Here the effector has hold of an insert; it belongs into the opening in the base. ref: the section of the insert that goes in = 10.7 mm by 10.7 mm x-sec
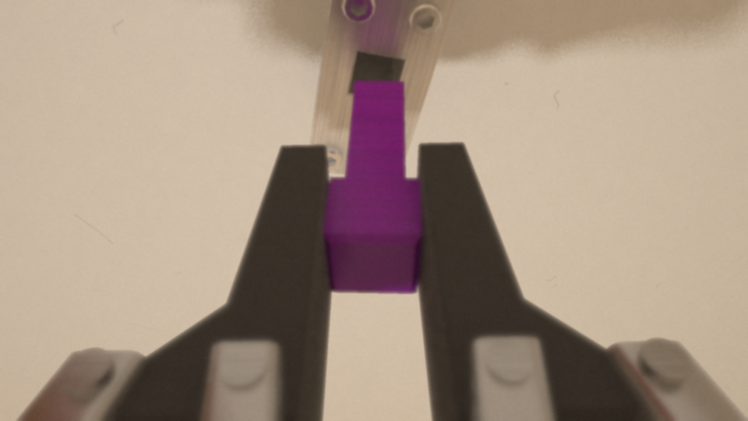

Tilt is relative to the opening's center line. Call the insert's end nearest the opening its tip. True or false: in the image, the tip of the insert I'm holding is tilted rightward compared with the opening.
True
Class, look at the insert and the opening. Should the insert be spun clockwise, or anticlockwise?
clockwise
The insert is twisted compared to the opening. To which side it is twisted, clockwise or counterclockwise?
Counterclockwise
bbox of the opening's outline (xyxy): [348, 52, 405, 102]
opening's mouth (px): (376, 78)
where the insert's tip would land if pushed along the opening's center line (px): (379, 84)
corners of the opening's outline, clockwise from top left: (357, 52), (405, 61), (394, 102), (348, 94)
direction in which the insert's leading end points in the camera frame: [0.03, -0.72, 0.70]
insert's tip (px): (379, 102)
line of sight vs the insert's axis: 34°
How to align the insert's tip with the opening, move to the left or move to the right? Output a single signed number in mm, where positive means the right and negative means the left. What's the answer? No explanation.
-1
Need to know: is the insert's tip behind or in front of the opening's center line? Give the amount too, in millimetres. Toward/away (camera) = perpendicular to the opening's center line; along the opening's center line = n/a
behind, 2 mm
